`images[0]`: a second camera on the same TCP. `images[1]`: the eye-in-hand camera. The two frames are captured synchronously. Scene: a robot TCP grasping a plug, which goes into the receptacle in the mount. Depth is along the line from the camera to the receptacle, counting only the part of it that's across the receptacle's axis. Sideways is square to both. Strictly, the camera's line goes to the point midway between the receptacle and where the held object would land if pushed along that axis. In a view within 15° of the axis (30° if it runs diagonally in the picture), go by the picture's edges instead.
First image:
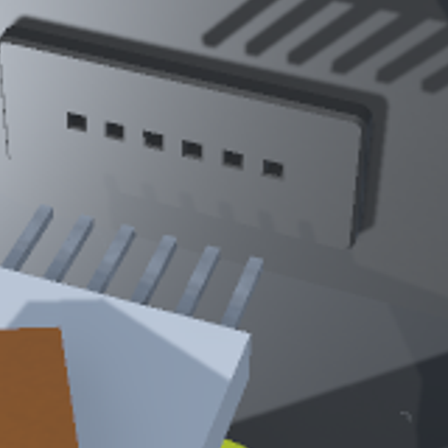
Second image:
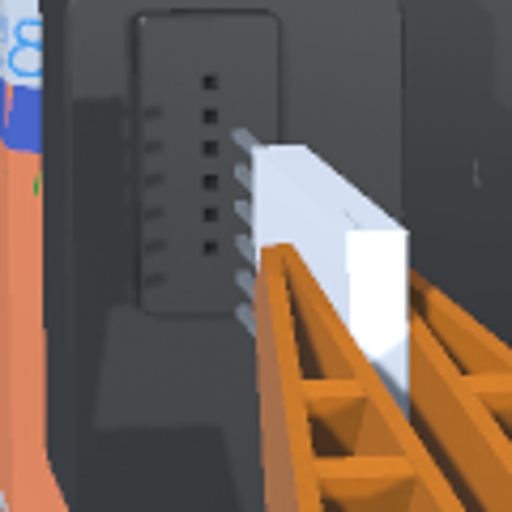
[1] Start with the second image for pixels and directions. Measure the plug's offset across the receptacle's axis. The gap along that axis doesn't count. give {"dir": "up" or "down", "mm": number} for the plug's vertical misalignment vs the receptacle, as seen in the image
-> {"dir": "down", "mm": 1.7}
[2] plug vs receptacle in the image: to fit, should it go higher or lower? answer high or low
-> high
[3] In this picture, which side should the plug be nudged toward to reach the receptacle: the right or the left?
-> It should be nudged toward the right.
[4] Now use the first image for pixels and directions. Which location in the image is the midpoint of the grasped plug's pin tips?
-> (149, 235)
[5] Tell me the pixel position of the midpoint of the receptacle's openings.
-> (173, 145)
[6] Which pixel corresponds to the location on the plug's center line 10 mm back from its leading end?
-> (99, 328)
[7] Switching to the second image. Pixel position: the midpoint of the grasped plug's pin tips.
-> (241, 223)
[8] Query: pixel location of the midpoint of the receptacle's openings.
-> (211, 166)
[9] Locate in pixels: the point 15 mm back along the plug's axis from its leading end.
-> (311, 298)
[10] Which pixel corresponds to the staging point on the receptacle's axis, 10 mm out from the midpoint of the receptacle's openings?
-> (250, 206)
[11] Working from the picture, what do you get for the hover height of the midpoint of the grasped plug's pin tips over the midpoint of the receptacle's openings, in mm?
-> 9.8
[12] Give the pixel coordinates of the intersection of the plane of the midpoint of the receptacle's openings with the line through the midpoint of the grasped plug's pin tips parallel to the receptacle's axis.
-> (203, 182)
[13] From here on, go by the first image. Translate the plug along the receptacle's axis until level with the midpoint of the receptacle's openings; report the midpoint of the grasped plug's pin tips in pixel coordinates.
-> (192, 157)
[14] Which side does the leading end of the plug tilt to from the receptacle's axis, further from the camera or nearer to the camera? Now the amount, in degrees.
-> 0.2° further
